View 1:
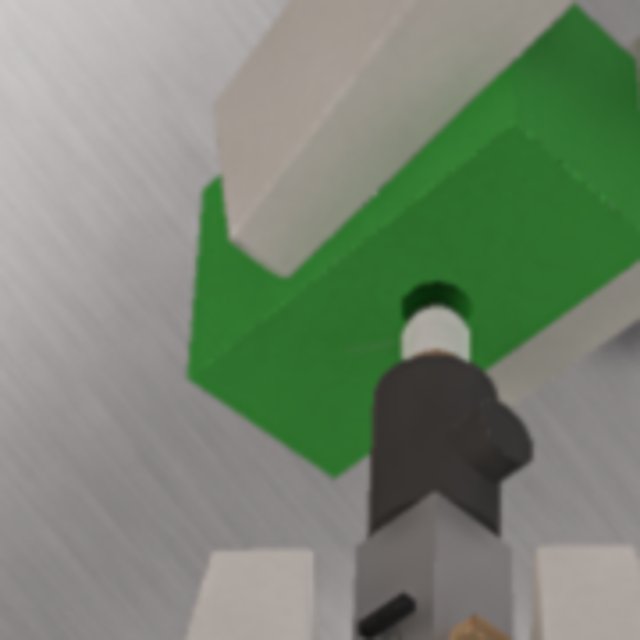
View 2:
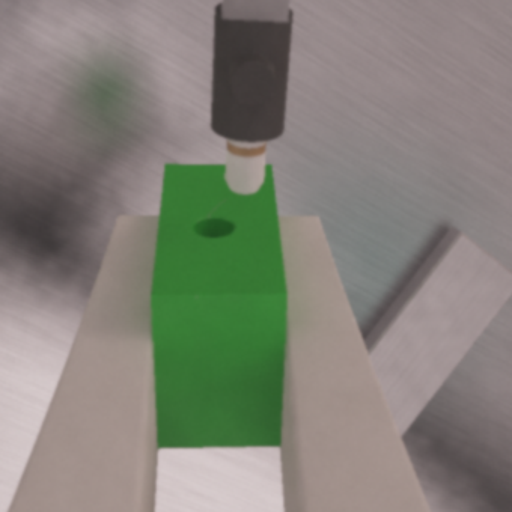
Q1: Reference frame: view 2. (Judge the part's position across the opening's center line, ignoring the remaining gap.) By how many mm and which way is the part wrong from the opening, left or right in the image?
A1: 3 mm right
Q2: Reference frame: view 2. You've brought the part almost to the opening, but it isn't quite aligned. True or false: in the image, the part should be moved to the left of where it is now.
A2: True
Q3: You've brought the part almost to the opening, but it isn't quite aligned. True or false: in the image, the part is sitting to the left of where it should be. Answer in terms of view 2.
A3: False
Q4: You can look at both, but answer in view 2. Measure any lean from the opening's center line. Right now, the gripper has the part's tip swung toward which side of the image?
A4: Left
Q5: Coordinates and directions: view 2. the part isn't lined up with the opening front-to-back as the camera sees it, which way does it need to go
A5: back, away from the camera
